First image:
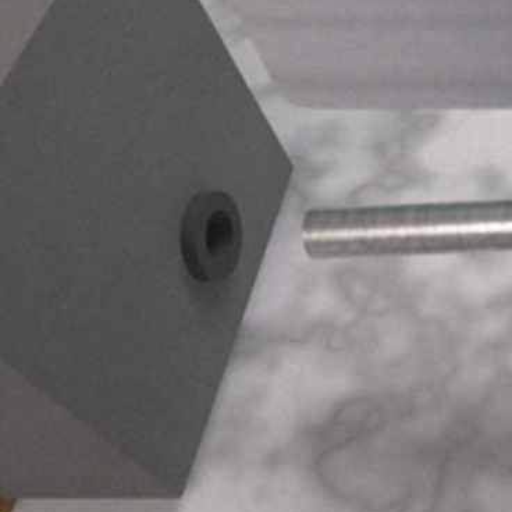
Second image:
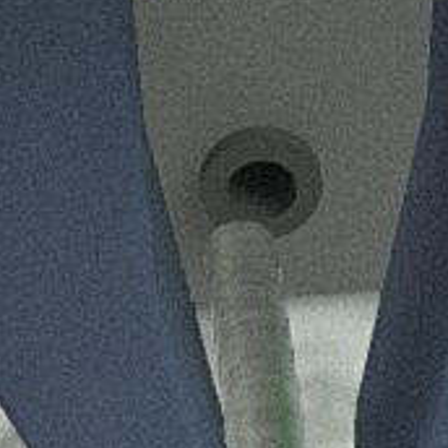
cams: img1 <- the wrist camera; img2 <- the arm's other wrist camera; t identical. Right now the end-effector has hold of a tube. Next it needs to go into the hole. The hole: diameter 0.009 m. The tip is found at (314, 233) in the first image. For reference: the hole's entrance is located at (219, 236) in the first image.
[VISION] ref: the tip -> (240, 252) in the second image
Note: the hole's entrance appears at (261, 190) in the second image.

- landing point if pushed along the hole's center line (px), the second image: (228, 149)
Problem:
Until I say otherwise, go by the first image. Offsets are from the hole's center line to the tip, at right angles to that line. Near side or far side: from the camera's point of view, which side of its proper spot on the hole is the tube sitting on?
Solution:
Near side
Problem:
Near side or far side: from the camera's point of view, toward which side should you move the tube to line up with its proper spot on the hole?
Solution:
Far side
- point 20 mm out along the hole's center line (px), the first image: (337, 236)
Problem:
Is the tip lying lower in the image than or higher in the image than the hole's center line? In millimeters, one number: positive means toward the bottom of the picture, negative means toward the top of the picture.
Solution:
-0.4
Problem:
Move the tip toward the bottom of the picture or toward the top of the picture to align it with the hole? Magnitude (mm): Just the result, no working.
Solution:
0.4 mm down
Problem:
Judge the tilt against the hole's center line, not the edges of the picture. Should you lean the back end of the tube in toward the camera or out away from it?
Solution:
away
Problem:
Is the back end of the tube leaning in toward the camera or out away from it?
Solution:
toward
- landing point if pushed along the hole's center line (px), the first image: (195, 233)
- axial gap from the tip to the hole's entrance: 19.2 mm
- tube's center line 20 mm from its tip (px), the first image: (436, 228)
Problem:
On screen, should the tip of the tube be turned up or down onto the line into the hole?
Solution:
up
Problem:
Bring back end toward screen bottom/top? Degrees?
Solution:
Toward screen bottom, 2°
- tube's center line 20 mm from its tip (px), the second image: (256, 362)
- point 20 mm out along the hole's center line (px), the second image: (276, 297)
